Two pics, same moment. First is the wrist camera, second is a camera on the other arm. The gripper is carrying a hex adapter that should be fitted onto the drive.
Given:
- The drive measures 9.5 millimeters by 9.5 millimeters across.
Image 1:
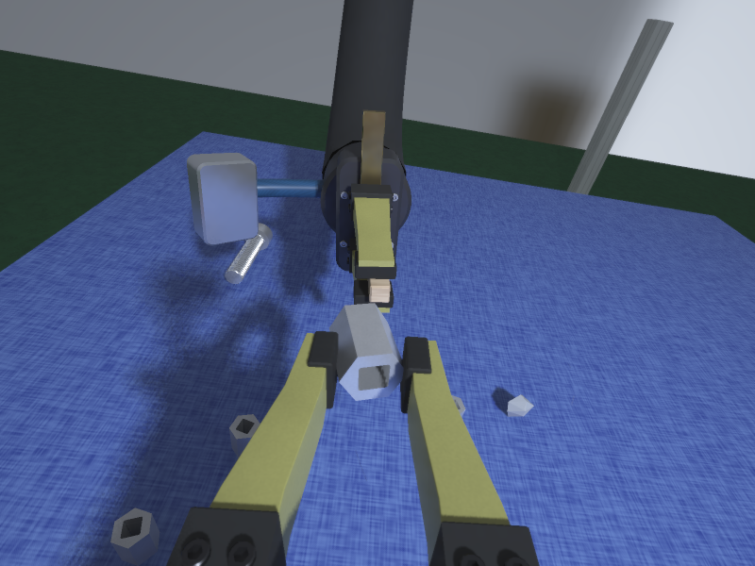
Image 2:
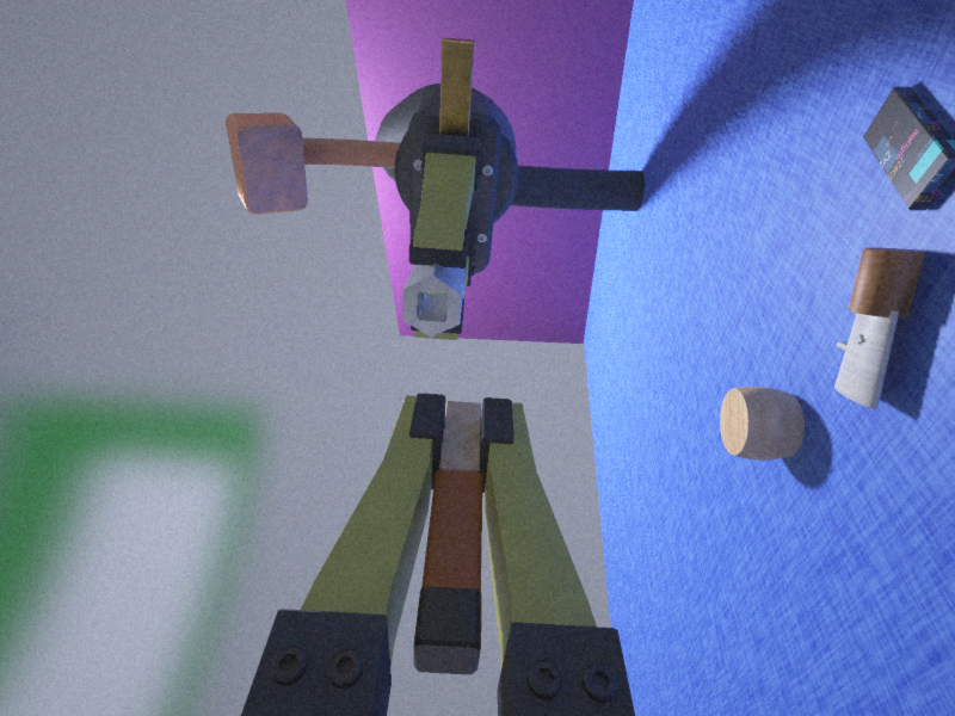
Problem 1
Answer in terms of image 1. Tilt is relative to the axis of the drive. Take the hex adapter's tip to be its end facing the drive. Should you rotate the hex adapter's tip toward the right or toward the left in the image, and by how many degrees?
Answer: Toward the right, 9°
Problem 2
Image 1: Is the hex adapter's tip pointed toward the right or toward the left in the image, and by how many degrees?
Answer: Toward the left, 9°
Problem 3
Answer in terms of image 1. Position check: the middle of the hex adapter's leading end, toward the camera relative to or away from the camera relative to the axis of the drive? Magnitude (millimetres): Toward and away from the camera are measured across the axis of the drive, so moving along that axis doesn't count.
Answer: 14 mm toward
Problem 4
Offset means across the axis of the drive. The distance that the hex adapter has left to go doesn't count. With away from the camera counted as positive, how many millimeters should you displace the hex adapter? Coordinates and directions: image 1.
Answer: 14 mm
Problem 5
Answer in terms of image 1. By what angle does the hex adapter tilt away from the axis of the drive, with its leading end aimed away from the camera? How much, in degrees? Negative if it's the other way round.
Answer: -1
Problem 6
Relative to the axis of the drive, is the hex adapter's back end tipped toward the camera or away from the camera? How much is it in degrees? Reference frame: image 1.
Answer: 1° away
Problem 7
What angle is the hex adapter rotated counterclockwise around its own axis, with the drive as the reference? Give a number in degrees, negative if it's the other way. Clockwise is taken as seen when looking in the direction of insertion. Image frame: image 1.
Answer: 0
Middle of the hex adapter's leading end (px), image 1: (358, 324)
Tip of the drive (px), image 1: (379, 295)
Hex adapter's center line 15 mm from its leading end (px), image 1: (366, 352)
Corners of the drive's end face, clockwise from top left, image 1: (371, 288), (388, 288), (387, 302), (370, 302)
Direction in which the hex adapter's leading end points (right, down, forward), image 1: [-0.21, -0.53, 0.82]
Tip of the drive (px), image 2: (463, 412)
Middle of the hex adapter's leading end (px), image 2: (431, 307)
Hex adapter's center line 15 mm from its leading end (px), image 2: (435, 292)
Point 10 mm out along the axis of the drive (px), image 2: (464, 390)
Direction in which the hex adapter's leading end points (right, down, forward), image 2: [-0.01, 0.44, -0.90]
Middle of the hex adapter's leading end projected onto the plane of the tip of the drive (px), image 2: (417, 378)
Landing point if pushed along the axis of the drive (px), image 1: (357, 271)
